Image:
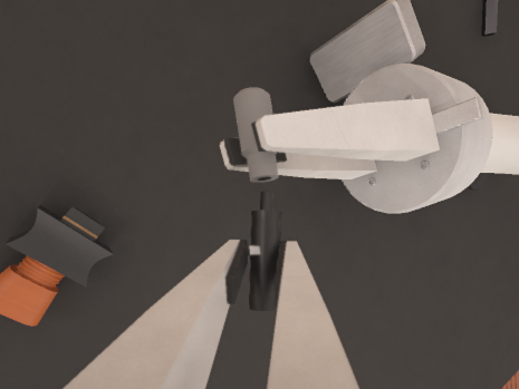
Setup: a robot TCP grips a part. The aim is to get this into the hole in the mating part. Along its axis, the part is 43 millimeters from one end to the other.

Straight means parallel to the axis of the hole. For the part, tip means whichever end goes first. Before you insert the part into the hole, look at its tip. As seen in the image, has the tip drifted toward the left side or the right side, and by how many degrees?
The right side, 10.4 degrees
